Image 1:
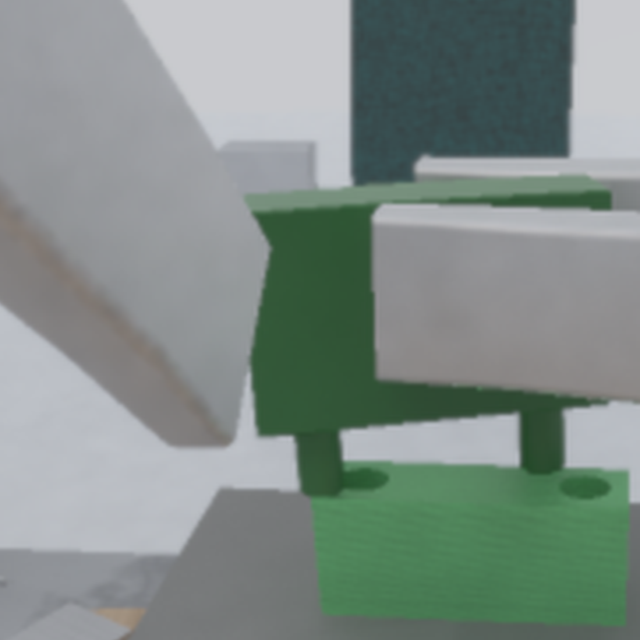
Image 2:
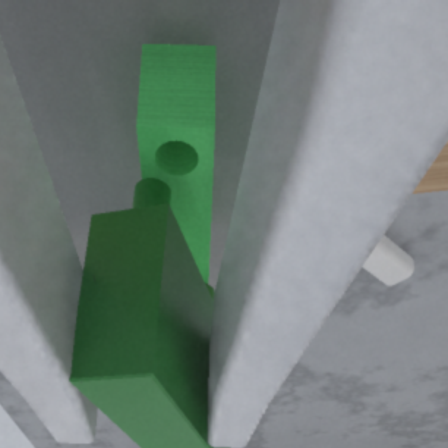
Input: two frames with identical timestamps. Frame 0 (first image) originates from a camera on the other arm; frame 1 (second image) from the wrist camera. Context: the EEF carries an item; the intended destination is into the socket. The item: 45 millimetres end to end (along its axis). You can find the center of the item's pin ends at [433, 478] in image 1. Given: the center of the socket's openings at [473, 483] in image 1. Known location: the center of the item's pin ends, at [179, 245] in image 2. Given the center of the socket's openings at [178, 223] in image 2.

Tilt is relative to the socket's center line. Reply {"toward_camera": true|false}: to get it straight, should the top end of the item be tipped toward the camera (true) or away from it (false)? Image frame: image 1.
{"toward_camera": true}
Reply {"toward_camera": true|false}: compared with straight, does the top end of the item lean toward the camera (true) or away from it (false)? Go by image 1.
{"toward_camera": false}
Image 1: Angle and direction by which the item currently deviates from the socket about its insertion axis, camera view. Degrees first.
16° counterclockwise
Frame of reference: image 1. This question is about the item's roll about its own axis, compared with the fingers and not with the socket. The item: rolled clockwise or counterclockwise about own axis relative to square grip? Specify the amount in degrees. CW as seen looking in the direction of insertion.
17° counterclockwise
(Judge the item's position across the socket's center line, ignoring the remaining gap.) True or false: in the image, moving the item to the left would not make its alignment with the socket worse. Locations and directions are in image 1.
False
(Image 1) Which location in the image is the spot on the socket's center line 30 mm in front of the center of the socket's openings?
[471, 296]
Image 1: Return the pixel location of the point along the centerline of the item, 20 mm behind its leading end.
[427, 354]
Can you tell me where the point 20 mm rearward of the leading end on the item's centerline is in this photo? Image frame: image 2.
[172, 325]
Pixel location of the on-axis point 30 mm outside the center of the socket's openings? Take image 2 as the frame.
[174, 349]
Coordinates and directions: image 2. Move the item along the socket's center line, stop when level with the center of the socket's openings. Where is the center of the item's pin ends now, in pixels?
[179, 242]
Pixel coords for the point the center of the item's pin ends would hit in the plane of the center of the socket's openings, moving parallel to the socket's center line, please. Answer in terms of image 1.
[433, 482]
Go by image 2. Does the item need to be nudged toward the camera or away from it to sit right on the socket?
Toward it
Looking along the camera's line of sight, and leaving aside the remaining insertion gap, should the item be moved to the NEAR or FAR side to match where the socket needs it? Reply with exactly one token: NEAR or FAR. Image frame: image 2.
NEAR
